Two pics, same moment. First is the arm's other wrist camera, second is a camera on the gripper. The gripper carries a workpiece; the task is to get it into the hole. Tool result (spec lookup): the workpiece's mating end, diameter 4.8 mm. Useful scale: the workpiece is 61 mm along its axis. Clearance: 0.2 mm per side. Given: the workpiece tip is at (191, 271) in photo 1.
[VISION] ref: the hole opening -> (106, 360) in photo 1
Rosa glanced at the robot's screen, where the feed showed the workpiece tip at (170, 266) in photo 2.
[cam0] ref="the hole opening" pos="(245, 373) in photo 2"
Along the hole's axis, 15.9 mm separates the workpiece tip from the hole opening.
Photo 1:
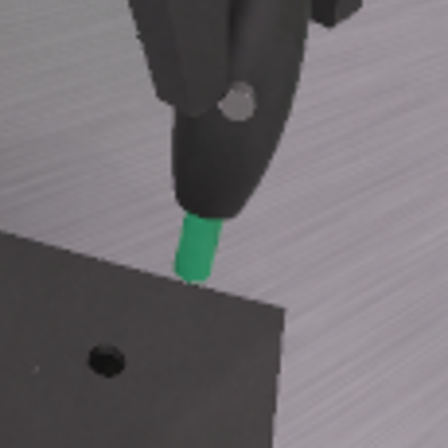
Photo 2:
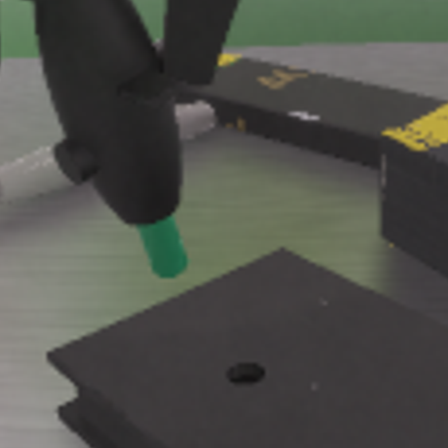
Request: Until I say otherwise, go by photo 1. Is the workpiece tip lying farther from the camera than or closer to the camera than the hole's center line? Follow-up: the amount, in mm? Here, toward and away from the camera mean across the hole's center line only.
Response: 5.8 mm farther
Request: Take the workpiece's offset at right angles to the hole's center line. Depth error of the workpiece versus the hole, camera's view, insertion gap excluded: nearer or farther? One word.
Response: farther
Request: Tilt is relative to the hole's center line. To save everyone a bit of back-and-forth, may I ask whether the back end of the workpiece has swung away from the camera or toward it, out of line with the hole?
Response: Away
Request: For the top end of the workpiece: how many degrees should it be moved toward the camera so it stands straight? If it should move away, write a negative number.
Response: +15°
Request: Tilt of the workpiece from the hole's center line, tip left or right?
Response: right
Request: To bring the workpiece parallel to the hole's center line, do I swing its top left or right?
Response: right
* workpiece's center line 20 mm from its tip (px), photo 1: (225, 131)
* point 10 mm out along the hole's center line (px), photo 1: (117, 317)
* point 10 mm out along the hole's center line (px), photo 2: (242, 311)
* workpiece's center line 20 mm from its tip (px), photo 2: (127, 141)
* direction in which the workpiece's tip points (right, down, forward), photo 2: [0.26, 0.80, 0.54]
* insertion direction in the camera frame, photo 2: [0.09, 0.92, 0.38]
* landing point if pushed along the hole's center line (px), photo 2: (180, 366)
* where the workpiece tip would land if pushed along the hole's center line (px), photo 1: (166, 343)
